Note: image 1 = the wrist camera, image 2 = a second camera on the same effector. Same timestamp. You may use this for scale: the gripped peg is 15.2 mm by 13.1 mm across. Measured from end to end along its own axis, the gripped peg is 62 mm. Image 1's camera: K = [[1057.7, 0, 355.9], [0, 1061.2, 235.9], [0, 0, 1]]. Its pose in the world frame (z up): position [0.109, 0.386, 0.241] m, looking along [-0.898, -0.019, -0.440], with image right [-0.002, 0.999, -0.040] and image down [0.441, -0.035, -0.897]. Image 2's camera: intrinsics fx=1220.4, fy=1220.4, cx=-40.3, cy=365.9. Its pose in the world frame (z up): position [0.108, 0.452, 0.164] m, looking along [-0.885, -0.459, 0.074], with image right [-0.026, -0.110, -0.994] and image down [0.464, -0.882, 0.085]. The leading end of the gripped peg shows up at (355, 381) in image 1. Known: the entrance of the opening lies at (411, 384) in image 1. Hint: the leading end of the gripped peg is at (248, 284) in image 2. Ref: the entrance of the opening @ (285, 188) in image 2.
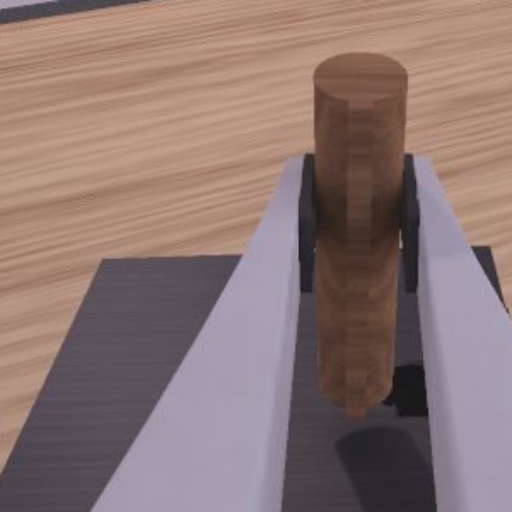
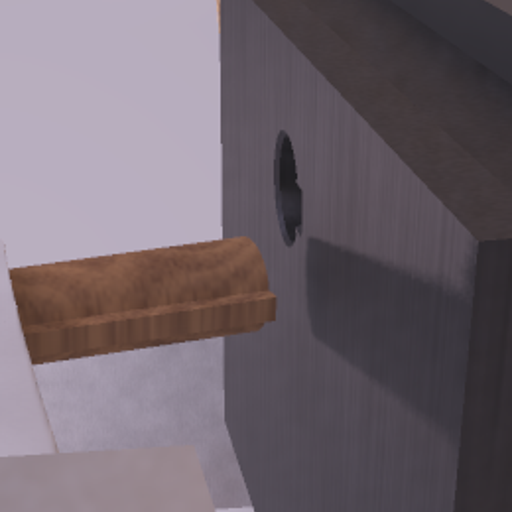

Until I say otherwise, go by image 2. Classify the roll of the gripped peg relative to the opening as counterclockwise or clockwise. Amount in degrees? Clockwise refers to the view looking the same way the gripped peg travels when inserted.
0°
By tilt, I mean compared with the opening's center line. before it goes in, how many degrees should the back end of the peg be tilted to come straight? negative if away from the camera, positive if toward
-14°
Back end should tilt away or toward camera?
away
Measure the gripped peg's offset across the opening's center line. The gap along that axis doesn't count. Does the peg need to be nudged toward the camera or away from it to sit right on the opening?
Away from it
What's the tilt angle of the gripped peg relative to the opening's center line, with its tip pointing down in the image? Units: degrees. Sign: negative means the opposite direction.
-2
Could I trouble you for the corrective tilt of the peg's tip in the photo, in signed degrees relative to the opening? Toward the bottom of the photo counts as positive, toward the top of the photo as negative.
+2°
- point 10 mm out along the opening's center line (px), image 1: (410, 337)
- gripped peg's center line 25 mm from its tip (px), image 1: (357, 275)
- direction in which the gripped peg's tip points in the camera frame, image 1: [-0.01, 0.77, 0.64]
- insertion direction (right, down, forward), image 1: [0.04, 0.90, 0.44]
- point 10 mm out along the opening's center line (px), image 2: (212, 195)
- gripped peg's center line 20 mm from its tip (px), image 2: (108, 304)
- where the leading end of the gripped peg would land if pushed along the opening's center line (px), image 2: (297, 279)
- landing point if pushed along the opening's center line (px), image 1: (356, 412)
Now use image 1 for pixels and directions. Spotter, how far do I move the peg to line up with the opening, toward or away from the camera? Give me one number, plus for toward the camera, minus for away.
-8 mm
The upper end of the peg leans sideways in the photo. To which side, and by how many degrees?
Right, 3°
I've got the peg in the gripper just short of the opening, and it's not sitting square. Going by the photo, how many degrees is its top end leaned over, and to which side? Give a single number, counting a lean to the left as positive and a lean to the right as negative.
-3°
